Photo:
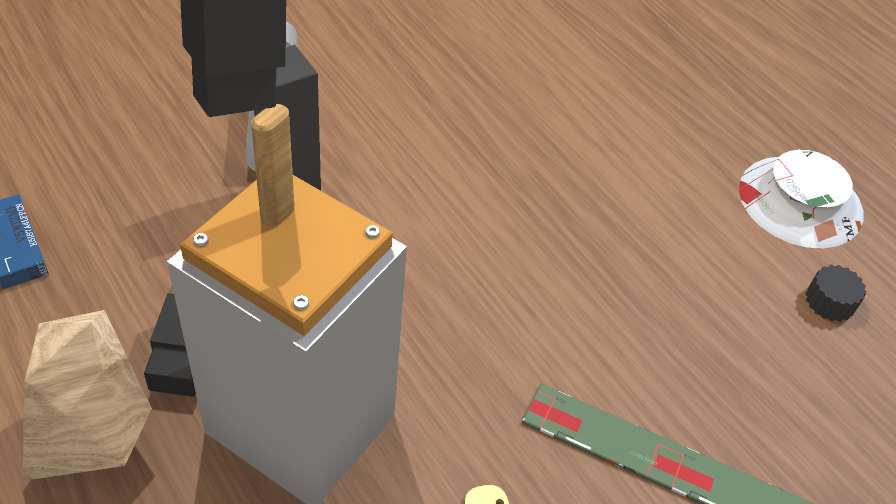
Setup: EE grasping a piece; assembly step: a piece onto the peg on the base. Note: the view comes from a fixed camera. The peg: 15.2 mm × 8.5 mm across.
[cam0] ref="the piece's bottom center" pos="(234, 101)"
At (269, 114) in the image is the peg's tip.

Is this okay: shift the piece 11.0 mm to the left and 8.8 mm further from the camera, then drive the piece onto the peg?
Not yet. That move goes the wrong way. Tilt the piece's rear end 4.4° to the left and 13.9° nearer to the camera, pivoting on its bottom. Turn it 27.8° anticlockwise, as seen from its rear end. Move the piece 11.0 mm to the right and 8.8 mm further from the camera. Then guide it straight on.
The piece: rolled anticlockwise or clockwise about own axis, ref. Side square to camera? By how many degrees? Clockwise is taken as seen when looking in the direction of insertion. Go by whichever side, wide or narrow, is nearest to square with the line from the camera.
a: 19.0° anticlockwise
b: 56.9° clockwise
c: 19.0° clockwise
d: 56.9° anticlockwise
a
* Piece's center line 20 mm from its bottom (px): (233, 43)
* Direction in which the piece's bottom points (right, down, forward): [-0.11, 0.81, 0.58]
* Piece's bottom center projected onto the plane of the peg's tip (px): (238, 134)
